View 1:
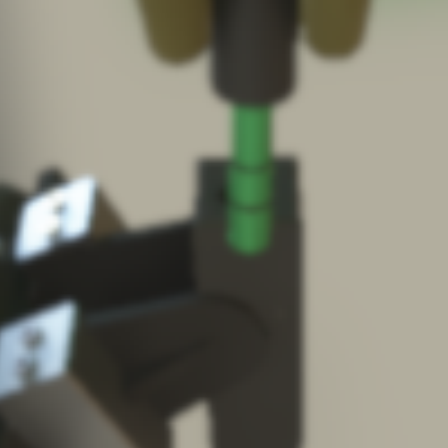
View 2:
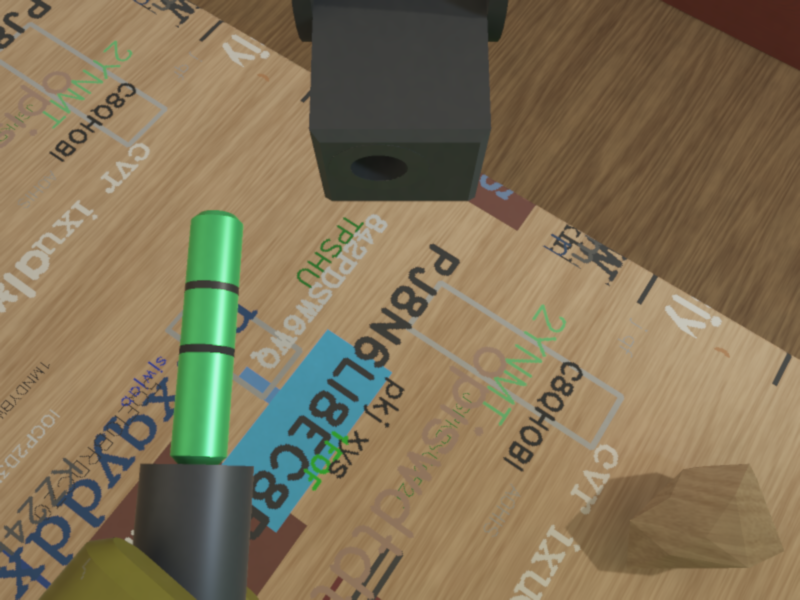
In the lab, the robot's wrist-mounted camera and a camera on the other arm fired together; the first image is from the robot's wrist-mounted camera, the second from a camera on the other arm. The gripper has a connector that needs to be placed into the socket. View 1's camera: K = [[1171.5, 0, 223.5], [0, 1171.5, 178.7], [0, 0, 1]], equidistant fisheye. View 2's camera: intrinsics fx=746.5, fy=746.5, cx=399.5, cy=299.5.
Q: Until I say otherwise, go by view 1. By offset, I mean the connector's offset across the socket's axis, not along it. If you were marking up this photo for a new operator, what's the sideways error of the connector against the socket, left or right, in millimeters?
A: Right, 1.7 mm

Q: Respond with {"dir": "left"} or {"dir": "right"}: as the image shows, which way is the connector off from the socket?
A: {"dir": "right"}

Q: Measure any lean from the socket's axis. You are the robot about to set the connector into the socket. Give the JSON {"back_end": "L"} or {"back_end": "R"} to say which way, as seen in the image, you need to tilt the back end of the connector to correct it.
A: {"back_end": "L"}

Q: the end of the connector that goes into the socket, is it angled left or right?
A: left

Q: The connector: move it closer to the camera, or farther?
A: Farther

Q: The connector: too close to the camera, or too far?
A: Too close
